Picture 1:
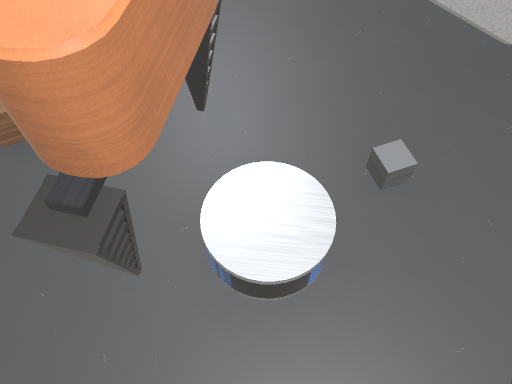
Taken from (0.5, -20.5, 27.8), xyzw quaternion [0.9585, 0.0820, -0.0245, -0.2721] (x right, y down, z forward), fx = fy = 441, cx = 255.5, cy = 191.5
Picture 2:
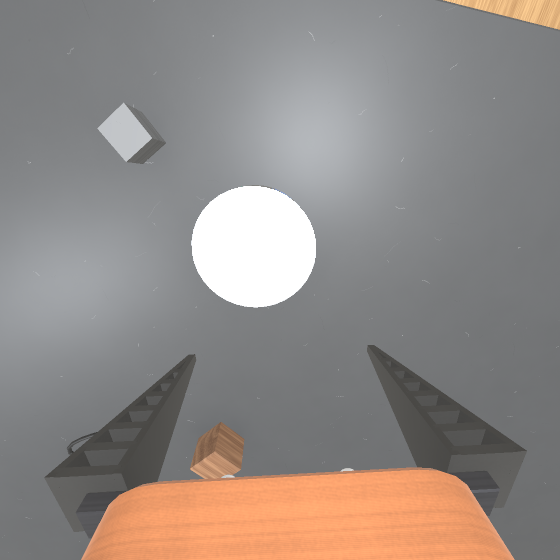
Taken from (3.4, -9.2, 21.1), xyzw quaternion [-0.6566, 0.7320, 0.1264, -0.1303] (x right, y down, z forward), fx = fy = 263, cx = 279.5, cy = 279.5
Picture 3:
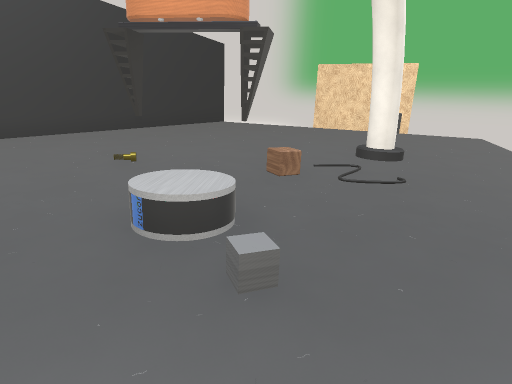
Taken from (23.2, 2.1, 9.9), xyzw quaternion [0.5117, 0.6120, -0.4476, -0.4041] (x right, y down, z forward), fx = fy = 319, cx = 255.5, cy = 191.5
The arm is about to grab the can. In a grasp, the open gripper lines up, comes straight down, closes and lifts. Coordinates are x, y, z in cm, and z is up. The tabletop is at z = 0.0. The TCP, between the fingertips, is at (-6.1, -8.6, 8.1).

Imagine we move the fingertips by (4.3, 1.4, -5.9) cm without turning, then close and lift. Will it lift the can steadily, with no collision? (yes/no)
yes
